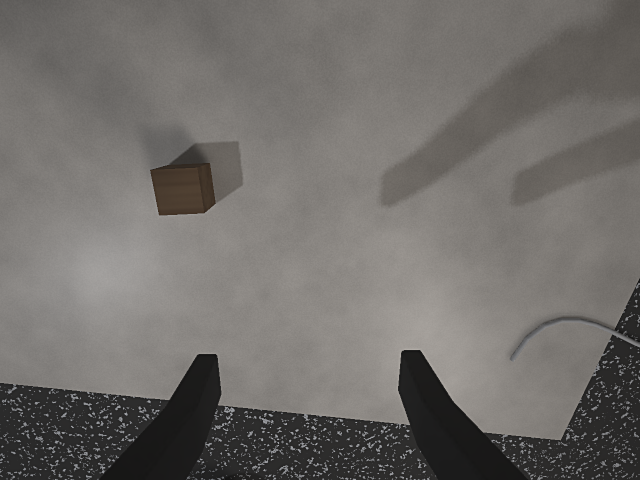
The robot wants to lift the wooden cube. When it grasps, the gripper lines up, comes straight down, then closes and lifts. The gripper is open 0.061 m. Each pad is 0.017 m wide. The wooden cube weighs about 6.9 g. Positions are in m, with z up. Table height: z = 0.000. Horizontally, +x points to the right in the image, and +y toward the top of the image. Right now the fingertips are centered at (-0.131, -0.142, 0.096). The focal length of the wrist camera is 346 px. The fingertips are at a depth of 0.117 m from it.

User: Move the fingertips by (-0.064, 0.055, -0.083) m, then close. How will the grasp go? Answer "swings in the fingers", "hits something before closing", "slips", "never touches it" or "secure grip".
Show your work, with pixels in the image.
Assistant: Open fingertips: (122, 177) and (243, 177)
Their height above the table: 0.013 m
Way in: clear.
The fingers overlap it by 0.010 m from their tips.
Width at the pads: 0.022 m
Once gripped, the pads press on it head-on.
Weight: about 6.9 g
Center of mass: (185, 188), 0.006 m horizontally from the middle of where it's gripped
The pads can hold that.
Answer: secure grip

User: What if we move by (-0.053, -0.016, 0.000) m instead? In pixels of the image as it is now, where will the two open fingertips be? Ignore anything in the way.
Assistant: (69, 417) and (246, 413)

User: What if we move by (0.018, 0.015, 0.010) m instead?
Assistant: (266, 355) and (469, 351)

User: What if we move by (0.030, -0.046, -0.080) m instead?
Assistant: (308, 345) and (409, 343)

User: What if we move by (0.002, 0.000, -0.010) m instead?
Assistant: (231, 356) and (397, 353)
